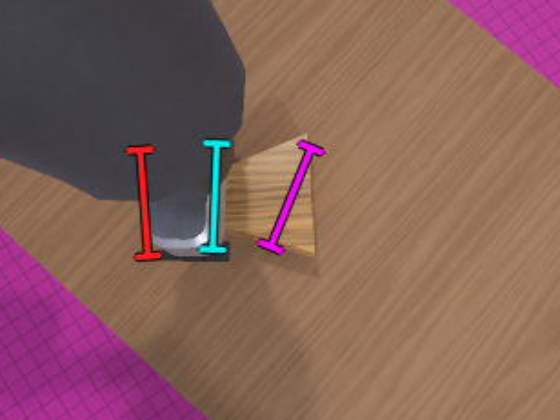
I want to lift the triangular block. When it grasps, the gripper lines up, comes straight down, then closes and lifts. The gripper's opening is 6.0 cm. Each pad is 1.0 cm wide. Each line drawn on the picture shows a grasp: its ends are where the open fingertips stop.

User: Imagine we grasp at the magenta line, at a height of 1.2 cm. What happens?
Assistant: A finger hits the triangular block on the way in.
